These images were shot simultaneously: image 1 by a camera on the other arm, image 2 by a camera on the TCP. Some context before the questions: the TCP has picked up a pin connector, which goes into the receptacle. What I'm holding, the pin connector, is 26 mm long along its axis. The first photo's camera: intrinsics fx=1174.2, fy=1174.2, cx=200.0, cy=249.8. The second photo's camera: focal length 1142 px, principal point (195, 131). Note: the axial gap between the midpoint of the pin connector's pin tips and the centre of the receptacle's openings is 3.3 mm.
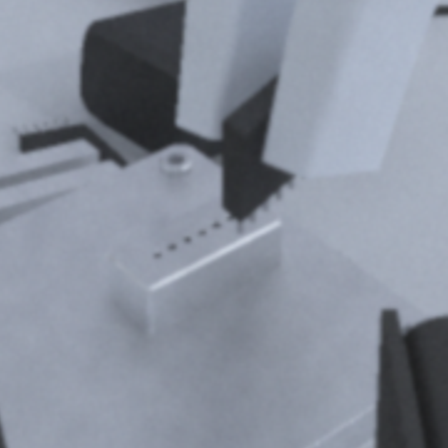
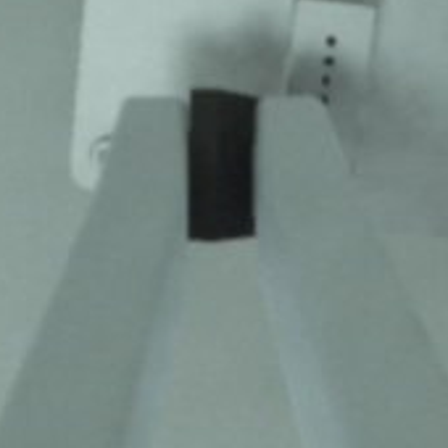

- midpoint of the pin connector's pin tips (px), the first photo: (272, 203)
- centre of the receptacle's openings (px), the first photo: (194, 235)
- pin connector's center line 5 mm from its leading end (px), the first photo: (273, 183)
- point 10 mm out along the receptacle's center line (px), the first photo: (191, 176)
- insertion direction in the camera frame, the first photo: [0.04, 0.77, 0.63]
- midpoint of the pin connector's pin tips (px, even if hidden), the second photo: (277, 167)
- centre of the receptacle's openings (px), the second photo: (324, 90)
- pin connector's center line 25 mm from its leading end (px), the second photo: (203, 164)
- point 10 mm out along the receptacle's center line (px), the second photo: (324, 105)
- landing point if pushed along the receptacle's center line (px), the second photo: (278, 161)
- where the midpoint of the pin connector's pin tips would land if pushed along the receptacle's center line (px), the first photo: (272, 222)

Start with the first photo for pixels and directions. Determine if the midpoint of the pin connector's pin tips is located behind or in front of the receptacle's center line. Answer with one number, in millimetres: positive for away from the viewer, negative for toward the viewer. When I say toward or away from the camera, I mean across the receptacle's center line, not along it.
3

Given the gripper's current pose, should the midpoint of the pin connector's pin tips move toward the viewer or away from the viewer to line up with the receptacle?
toward

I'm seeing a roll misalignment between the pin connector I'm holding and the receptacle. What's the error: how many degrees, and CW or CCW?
6.9° CCW

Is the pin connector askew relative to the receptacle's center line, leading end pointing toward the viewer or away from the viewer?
away

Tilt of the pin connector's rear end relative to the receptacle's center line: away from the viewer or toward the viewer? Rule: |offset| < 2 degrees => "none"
toward

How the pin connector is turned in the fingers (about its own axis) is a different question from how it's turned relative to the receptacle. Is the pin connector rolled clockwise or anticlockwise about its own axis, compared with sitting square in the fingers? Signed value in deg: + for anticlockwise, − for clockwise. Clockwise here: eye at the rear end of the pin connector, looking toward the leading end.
-3.2
